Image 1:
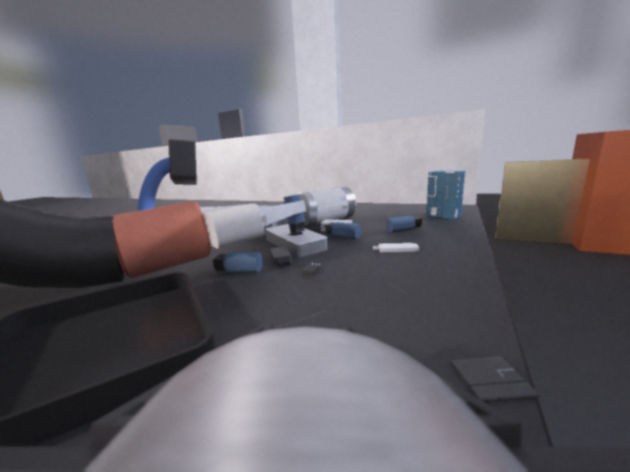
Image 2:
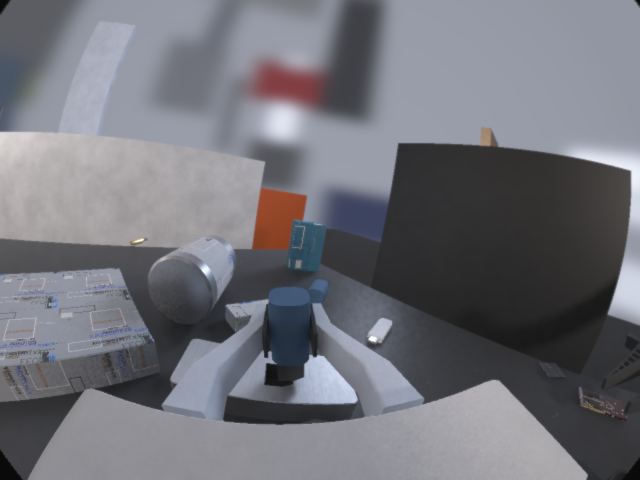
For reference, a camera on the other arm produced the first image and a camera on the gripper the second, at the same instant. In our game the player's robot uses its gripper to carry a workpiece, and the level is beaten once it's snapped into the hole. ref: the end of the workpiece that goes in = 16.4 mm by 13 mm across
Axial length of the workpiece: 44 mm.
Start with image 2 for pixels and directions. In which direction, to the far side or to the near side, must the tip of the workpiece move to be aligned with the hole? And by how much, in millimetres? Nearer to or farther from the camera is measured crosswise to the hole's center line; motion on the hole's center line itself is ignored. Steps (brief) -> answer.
Image 2: tip at [291, 370], hole at [279, 374]
Image 1: tip at [298, 231], hole at [296, 233]
Let g be the gap along the axis, d the offset away from image 2's camera, and s the offset to the right in image 2
s ≈ 5.8 mm
In image 2 it looks 3.4 mm out along the axis: 0.74 g + 0.68 d - 0.02 s = 3.4
In image 1 it looks 3.1 mm across the axis (right is positive): 0.93 d + 0.37 s = 3.1
Solving: g = 3.8 mm, d = 1.0 mm
Answer: 1.0 mm to the near side

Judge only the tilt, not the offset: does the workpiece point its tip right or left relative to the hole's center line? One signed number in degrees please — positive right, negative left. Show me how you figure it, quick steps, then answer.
Tip at [291, 370]
30 mm back along its center line: [289, 323]
If it were straight, that would be at [298, 322]
The difference has a component of 9.0 px left
At about 2.2 px/mm, that's 9.0 / 2.2 = 4.1 mm
Its top leans asin(4.1 / 30) = 8° that way, so its tip points right
Answer: 8

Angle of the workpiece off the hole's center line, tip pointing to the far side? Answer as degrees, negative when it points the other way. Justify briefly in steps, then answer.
If it were straight, the workpiece would be seen about 49° from end-on
It's seen about 45° from end-on
Its top leans 49 - 45 = 4° to the near side, so its tip points to the far side
Answer: 4
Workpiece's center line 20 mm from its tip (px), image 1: [295, 215]
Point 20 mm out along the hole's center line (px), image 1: [294, 218]
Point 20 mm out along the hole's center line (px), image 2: [282, 345]
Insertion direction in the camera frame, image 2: [-0.17, 0.98, 0.13]
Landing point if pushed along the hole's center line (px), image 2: [290, 375]
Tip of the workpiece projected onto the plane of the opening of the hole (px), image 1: [298, 234]
